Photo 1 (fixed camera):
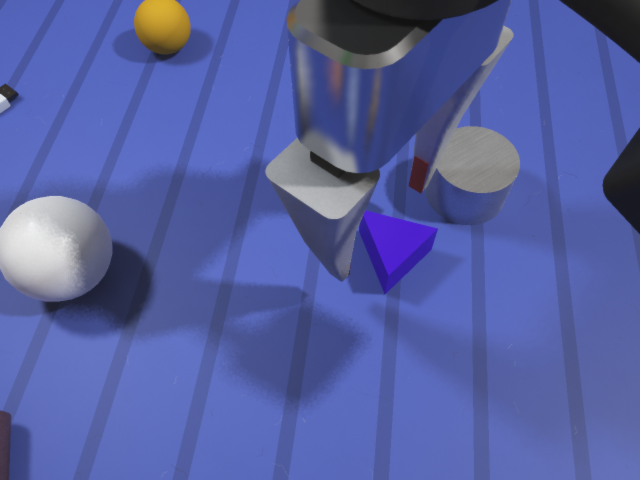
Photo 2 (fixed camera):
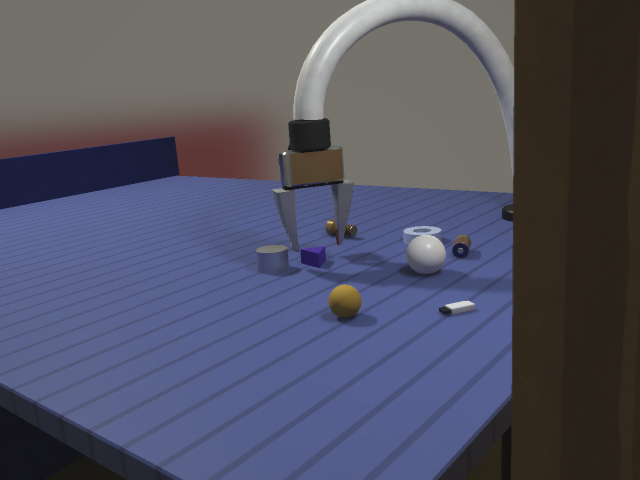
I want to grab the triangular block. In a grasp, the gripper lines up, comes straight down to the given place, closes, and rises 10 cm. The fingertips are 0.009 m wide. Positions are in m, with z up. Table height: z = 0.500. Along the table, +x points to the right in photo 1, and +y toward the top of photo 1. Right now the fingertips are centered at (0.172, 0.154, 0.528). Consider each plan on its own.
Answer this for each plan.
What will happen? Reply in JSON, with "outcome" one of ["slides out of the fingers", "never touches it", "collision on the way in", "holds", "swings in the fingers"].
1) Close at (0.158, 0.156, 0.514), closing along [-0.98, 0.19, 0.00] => {"outcome": "collision on the way in"}
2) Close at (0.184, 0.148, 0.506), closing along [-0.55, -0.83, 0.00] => {"outcome": "collision on the way in"}
